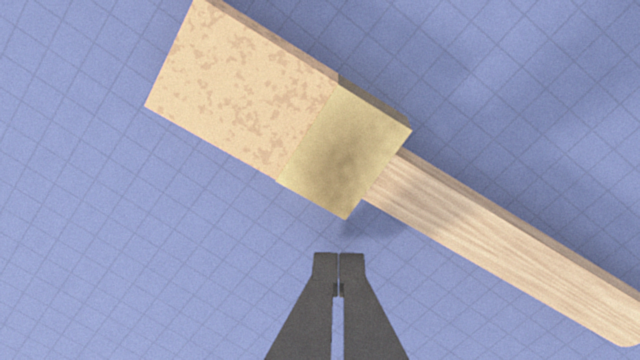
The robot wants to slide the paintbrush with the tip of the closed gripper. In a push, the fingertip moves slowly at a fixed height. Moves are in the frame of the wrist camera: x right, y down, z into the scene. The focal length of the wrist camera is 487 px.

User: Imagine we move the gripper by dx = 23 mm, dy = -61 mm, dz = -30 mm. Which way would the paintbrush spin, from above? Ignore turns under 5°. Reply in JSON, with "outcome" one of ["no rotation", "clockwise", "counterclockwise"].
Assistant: {"outcome": "clockwise"}

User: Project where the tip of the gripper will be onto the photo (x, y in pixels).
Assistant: (421, 69)

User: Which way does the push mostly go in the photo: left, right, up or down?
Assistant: up

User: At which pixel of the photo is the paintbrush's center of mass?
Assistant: (395, 180)

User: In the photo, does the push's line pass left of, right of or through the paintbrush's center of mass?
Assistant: Left of it

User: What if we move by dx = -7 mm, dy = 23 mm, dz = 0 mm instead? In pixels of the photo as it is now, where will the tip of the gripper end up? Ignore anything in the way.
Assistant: (320, 325)

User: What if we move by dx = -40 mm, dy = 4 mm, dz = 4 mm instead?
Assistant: (227, 270)
